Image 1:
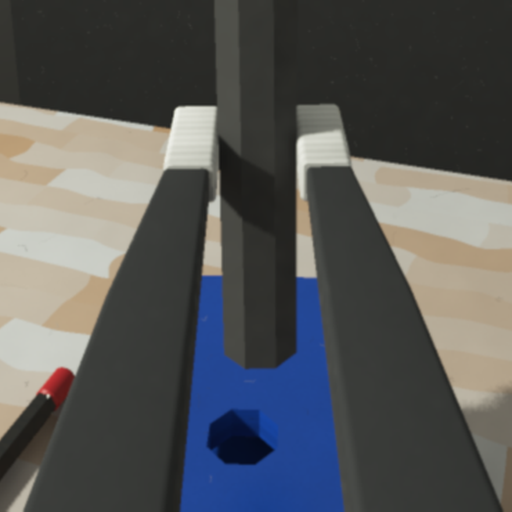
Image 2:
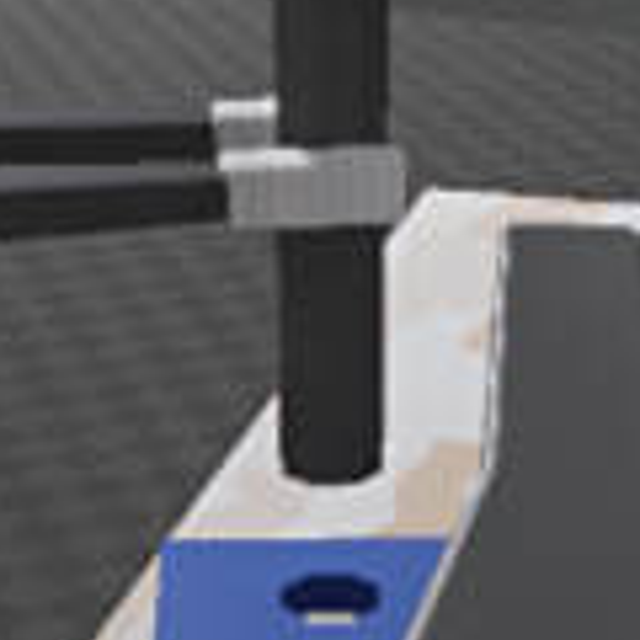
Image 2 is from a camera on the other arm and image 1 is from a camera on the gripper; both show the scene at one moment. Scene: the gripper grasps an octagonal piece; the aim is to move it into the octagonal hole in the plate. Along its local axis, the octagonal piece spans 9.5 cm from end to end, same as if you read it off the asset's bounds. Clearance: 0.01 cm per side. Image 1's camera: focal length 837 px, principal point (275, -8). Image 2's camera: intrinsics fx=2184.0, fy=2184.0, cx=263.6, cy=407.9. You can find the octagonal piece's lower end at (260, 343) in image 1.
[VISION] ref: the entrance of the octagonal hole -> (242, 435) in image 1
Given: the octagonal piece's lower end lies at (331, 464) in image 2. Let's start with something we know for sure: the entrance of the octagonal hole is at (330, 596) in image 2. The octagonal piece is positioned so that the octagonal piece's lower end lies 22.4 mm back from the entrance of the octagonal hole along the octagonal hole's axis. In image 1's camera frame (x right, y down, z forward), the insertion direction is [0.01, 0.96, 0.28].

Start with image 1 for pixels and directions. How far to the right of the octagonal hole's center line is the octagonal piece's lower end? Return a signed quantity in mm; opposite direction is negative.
4
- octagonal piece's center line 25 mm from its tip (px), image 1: (258, 230)
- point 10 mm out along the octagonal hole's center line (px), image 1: (242, 395)
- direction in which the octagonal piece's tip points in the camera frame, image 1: [0.01, 0.96, 0.28]
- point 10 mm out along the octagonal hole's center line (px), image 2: (330, 533)
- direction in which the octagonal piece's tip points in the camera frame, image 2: [0.02, 0.91, 0.40]
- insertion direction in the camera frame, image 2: [0.02, 0.91, 0.41]
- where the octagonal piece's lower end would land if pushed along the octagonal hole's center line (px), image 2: (331, 609)
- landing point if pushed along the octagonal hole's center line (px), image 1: (261, 436)
